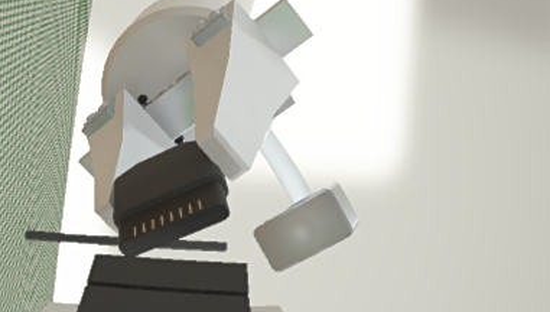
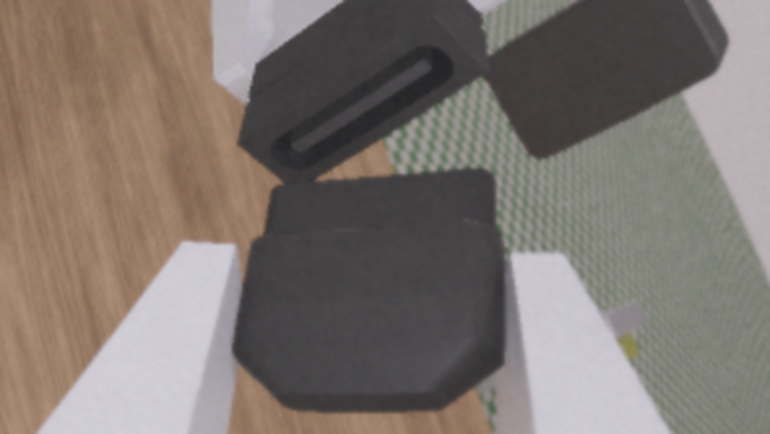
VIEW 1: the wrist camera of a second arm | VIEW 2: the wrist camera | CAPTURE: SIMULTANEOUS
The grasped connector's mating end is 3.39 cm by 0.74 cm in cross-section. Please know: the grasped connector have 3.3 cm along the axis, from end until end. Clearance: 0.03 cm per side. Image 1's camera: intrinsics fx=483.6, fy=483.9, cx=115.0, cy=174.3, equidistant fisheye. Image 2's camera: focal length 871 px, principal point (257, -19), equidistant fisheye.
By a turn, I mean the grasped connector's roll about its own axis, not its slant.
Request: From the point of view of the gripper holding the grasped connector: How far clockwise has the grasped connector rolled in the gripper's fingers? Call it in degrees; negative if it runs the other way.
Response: -15
